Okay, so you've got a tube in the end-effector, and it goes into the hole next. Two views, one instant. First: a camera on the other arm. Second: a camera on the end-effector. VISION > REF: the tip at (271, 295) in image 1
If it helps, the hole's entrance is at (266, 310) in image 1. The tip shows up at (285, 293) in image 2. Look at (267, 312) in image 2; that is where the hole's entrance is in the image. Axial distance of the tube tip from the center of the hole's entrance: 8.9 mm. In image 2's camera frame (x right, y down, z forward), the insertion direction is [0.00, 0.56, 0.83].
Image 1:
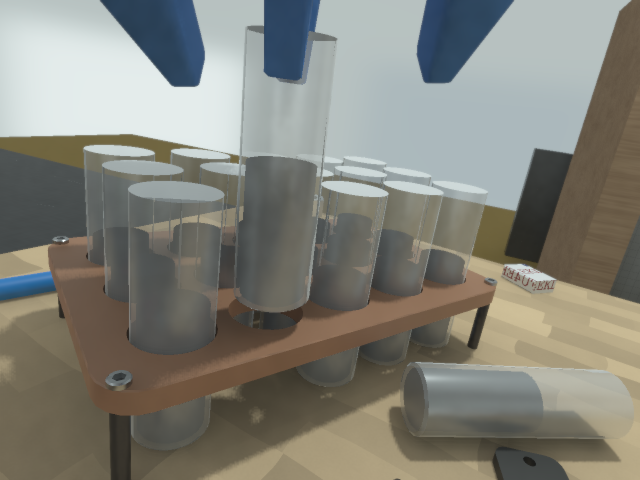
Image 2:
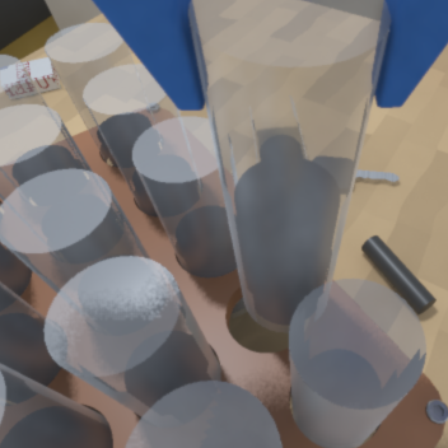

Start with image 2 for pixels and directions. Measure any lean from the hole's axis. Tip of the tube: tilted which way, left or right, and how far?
1.7° to the left
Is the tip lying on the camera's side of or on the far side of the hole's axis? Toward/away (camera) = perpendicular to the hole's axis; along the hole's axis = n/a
Far side
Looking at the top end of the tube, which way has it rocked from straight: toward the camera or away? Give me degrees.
Toward the camera, 1.7°
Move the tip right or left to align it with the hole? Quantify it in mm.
Left, 6 mm
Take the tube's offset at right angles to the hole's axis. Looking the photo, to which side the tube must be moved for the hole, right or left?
Left
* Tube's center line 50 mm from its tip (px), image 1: (283, 142)
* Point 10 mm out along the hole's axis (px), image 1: (269, 284)
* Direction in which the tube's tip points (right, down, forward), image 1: [-0.11, 0.93, 0.34]
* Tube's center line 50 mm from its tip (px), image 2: (287, 172)
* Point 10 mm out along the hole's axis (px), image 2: (265, 297)
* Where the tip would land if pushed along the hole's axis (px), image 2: (286, 307)
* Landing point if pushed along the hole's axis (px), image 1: (269, 318)
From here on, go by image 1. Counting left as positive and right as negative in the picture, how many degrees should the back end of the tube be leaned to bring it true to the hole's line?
-1.6°
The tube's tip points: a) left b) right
b
